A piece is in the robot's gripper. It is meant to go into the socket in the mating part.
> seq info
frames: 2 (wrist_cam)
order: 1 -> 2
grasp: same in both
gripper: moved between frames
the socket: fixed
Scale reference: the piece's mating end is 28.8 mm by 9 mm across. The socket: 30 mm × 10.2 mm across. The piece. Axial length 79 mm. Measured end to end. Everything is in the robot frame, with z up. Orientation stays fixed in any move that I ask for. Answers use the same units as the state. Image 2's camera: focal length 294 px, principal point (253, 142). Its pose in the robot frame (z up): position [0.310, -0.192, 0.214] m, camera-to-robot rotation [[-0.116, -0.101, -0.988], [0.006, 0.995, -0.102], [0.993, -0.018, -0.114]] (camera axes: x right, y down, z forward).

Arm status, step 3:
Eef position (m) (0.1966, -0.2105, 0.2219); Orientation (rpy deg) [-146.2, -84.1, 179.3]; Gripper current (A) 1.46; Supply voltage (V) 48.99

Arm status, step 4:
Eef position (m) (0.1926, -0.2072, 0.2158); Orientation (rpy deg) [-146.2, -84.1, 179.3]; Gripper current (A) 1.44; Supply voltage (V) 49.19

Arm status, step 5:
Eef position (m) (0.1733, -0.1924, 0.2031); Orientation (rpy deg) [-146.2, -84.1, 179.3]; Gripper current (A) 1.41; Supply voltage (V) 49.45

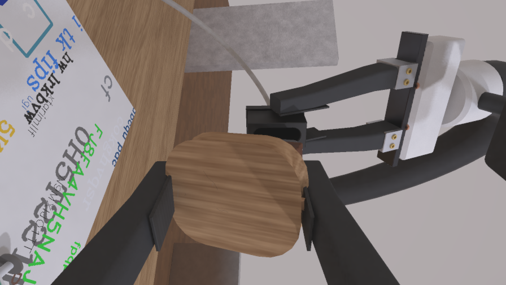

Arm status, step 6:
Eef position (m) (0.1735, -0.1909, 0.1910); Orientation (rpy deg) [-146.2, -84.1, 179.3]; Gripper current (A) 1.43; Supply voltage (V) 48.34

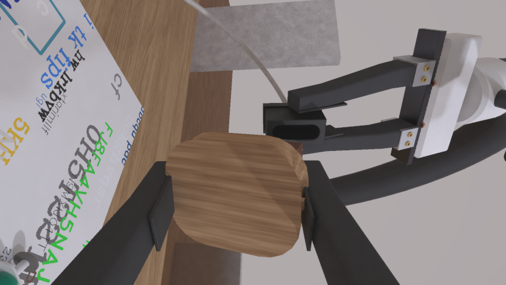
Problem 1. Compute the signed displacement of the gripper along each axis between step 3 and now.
(-0.0231, 0.0196, -0.0309)
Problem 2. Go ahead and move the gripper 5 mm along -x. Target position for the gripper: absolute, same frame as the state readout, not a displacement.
(0.1685, -0.1909, 0.1910)
